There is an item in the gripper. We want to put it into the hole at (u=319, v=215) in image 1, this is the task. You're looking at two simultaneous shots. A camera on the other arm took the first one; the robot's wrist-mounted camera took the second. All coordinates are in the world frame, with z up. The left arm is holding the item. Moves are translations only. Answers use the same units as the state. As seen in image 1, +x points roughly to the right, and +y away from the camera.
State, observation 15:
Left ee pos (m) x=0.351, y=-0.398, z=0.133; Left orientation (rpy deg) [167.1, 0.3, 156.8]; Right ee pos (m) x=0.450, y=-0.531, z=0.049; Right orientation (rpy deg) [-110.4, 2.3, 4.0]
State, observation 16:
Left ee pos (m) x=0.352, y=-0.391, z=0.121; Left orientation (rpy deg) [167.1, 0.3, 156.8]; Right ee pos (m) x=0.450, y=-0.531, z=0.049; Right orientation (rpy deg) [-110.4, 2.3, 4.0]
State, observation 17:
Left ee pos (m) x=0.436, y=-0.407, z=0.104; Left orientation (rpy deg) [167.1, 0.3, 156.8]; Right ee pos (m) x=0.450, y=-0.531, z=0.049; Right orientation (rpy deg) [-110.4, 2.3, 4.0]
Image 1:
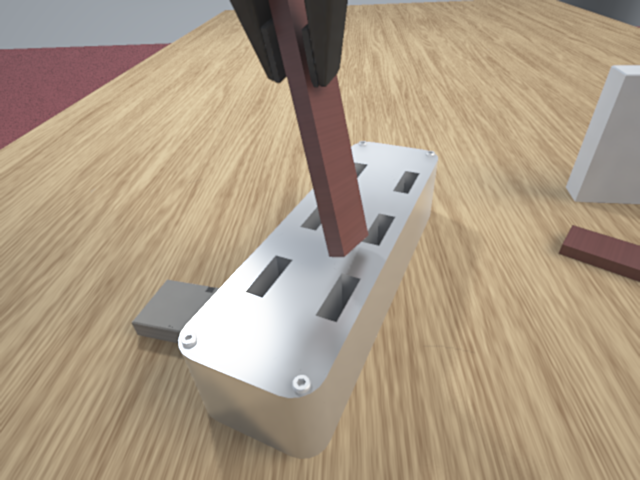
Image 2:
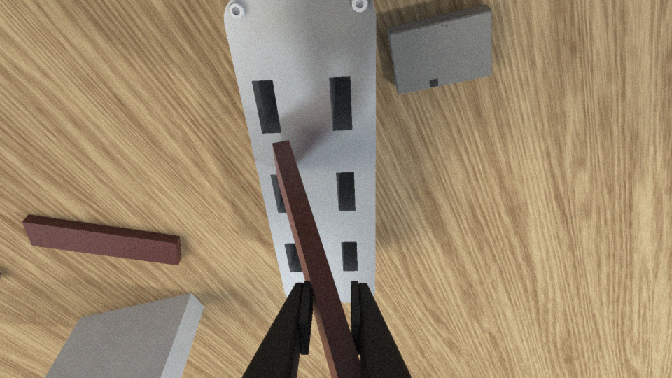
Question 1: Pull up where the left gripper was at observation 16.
x=0.352, y=-0.391, z=0.121

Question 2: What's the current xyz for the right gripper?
x=0.450, y=-0.531, z=0.049

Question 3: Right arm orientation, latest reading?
[-110.4, 2.3, 4.0]

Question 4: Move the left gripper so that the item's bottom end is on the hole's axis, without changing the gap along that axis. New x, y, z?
x=0.421, y=-0.376, z=0.104
